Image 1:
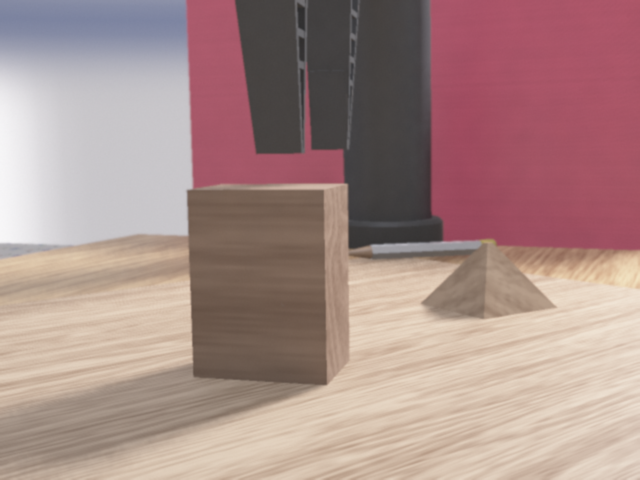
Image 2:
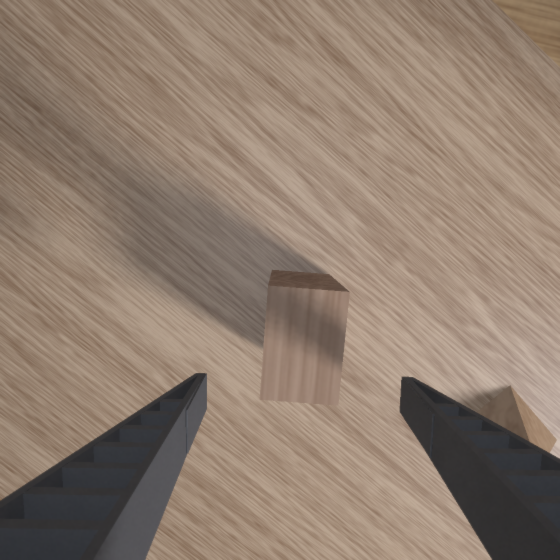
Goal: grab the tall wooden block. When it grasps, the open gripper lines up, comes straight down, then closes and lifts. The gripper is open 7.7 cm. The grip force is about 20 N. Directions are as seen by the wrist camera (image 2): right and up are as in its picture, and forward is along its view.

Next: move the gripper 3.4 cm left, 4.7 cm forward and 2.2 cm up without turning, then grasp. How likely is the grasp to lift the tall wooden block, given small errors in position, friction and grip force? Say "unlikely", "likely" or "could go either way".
unlikely

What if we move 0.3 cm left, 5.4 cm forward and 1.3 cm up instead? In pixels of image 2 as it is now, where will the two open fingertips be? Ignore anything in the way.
[221, 338] and [363, 340]

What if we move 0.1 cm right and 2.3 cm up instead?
[209, 332] and [402, 335]

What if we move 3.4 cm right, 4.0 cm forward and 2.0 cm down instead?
[290, 406] and [443, 409]

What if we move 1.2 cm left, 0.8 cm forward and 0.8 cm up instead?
[181, 365] and [365, 368]

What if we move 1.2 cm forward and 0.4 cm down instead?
[212, 391] and [391, 394]
